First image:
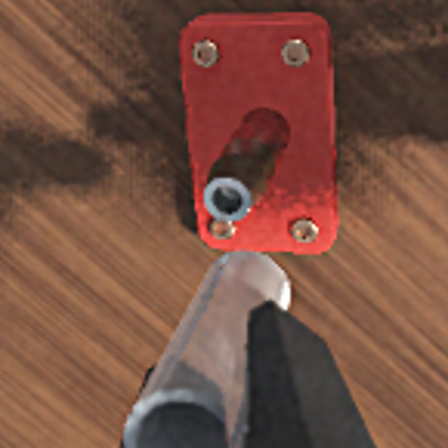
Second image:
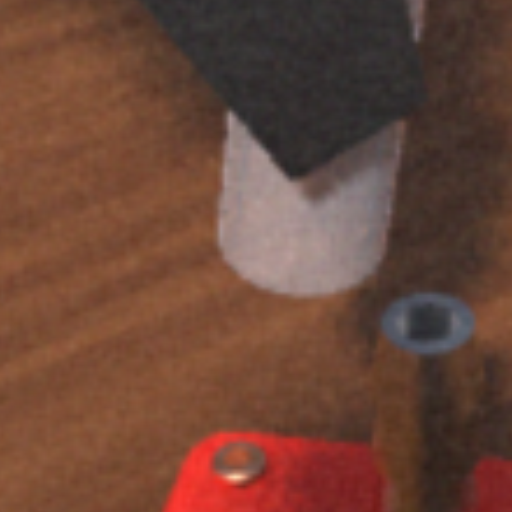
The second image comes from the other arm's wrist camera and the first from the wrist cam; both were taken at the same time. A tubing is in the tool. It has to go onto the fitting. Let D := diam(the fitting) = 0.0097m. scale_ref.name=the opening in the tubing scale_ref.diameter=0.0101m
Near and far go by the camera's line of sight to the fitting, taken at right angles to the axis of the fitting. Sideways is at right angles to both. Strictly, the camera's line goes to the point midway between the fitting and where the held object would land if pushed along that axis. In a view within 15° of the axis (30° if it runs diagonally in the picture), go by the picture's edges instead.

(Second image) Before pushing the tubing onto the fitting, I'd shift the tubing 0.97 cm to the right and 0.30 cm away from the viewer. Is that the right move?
Not yet. Tilt the tubing's tail end 6.9 degrees to the left and 5.2 degrees away from the viewer, pivoting on its leading end. Then make that move, and push it straight on.
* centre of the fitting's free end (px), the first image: (227,200)
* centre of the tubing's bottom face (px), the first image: (247,289)
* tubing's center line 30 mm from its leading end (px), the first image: (202,398)
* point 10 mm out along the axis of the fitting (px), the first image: (210,229)
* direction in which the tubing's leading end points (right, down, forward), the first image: [0.16, -0.23, 0.96]
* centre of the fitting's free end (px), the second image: (428,322)
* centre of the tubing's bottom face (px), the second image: (302,241)
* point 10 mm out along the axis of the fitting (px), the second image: (429,225)
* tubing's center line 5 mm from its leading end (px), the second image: (308,192)
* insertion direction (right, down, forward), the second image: [-0.09, 0.84, 0.53]
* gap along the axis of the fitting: 1.11 cm
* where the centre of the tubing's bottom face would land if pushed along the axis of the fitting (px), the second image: (306,351)
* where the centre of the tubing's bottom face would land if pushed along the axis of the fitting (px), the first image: (262,252)

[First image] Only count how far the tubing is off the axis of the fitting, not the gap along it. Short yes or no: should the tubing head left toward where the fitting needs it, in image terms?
Yes

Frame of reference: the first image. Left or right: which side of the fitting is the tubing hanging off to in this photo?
right
